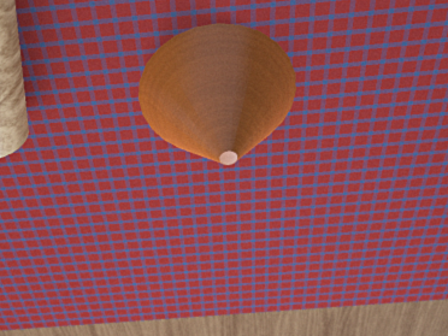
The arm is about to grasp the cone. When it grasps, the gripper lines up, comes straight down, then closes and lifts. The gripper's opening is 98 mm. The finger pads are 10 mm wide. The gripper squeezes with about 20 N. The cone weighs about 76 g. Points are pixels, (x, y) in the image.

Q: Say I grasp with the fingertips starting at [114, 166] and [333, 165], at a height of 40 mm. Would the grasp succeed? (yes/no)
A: no
